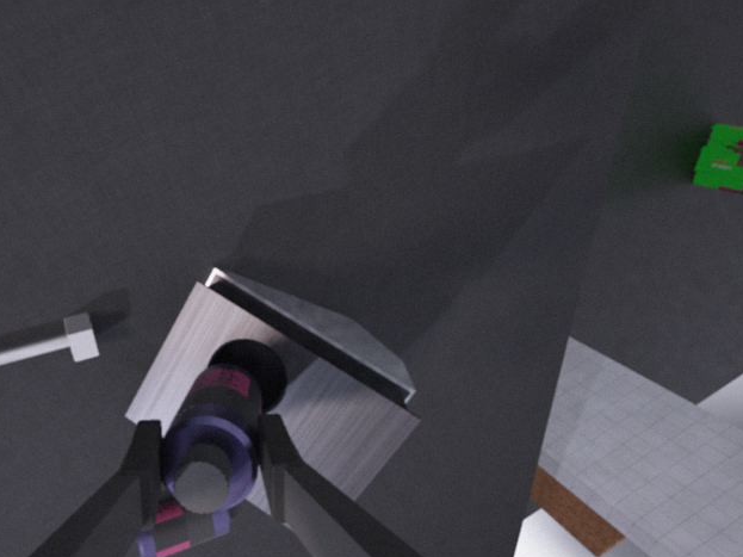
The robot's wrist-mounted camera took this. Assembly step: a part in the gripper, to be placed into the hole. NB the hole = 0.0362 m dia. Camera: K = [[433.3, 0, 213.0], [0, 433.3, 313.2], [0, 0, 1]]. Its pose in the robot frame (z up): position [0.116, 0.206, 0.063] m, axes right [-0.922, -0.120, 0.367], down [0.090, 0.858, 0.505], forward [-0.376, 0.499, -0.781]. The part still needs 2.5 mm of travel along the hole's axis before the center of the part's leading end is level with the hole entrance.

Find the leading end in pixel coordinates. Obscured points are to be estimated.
(226, 396)

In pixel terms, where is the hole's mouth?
(245, 378)

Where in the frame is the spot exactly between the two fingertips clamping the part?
(210, 441)

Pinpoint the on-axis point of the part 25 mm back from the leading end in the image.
(220, 417)

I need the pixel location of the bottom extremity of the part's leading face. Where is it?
(225, 426)

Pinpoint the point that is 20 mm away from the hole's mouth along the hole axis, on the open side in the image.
(236, 394)

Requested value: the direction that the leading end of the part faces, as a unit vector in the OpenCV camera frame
[0.13, -0.16, 0.98]

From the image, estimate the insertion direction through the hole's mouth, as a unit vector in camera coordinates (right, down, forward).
[0.27, -0.20, 0.94]

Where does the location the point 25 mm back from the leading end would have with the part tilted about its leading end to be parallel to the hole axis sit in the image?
(211, 419)

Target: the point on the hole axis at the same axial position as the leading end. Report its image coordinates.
(244, 380)

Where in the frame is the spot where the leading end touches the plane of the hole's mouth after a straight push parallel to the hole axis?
(227, 394)

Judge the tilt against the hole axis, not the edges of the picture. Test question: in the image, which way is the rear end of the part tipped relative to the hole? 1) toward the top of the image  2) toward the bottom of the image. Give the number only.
1

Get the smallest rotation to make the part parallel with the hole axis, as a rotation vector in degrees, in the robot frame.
[-2, 8, 5]

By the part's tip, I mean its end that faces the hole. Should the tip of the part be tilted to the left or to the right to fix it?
The tip should be tilted to the right.

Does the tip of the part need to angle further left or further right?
Further right

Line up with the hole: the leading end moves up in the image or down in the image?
Up

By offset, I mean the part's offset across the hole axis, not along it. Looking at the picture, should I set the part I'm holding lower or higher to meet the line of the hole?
higher

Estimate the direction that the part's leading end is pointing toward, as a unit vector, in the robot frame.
[-0.50, 0.34, -0.80]

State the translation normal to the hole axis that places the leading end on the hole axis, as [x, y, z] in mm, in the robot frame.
[-7.1, -10.6, 2.2]
